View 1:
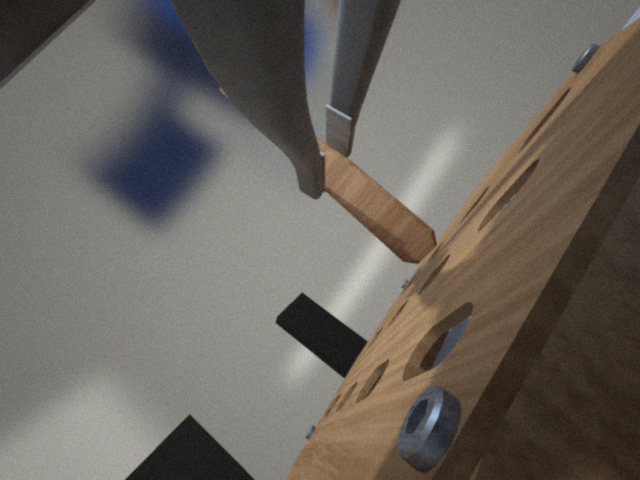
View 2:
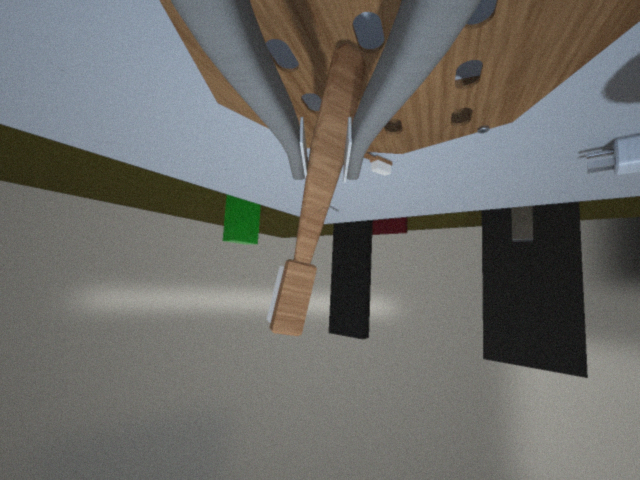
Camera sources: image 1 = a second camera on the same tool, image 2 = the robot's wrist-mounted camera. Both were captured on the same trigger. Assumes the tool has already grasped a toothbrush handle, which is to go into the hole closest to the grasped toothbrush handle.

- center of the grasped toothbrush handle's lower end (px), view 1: x=427, y=254
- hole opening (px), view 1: x=433, y=275
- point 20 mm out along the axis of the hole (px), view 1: x=379, y=240
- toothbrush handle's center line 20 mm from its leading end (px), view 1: x=383, y=215
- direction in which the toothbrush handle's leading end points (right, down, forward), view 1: [0.69, 0.68, -0.27]
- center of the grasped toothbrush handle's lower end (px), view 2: x=352, y=51
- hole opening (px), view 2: x=369, y=34
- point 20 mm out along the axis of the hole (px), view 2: x=367, y=82
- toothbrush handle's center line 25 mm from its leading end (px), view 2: x=338, y=108
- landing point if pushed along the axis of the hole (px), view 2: x=352, y=40
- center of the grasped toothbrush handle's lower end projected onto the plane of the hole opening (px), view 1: x=440, y=262
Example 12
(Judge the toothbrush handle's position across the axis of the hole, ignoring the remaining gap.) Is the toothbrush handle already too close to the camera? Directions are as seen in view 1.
No
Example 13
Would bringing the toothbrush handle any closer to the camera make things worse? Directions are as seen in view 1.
No
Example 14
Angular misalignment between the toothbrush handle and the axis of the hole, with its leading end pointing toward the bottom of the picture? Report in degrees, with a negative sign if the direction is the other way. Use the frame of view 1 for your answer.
10
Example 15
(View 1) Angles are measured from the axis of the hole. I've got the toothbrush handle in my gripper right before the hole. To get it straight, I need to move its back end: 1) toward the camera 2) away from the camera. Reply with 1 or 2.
1
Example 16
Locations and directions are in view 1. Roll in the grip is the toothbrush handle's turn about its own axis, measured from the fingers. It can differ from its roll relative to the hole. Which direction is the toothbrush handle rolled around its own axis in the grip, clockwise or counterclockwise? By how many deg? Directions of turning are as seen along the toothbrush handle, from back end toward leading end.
26° clockwise
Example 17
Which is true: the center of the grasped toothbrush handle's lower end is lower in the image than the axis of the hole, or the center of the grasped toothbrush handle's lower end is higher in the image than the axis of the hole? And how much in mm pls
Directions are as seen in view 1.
4.7 mm higher
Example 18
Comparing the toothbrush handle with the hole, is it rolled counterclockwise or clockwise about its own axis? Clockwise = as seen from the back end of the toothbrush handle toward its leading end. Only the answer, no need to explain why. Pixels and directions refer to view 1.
counterclockwise
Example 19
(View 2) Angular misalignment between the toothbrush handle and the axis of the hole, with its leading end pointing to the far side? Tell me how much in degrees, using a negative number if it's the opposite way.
1
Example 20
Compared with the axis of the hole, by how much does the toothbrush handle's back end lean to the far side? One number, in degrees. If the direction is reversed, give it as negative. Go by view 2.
-1
